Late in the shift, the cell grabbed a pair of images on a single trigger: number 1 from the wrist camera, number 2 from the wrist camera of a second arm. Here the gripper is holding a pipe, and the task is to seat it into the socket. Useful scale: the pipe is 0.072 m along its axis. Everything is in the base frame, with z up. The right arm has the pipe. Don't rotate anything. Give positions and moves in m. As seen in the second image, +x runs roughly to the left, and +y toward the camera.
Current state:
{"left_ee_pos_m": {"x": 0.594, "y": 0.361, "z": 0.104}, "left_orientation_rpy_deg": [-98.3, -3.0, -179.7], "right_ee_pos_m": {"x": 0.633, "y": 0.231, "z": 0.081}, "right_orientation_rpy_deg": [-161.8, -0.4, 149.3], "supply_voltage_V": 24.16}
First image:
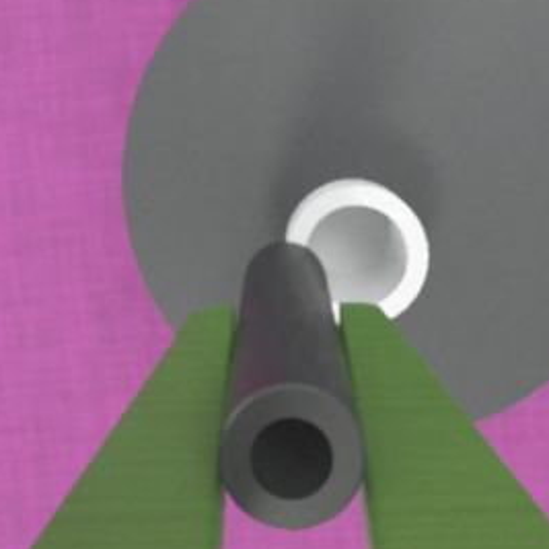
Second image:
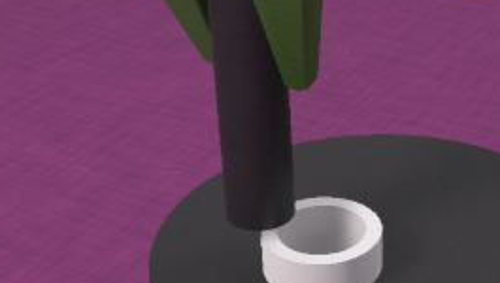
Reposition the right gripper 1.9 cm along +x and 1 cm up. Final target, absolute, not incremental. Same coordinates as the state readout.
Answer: {"x": 0.652, "y": 0.231, "z": 0.091}

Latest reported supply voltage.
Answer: 24.16 V
